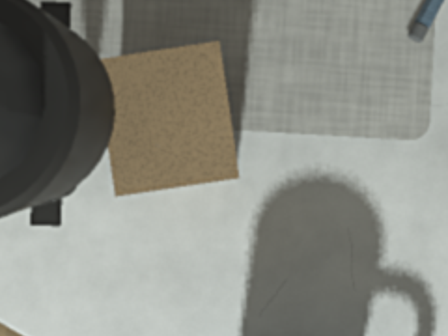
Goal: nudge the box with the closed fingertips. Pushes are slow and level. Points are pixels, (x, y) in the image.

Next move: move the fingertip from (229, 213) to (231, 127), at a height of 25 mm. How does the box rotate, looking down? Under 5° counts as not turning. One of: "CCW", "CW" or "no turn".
CCW
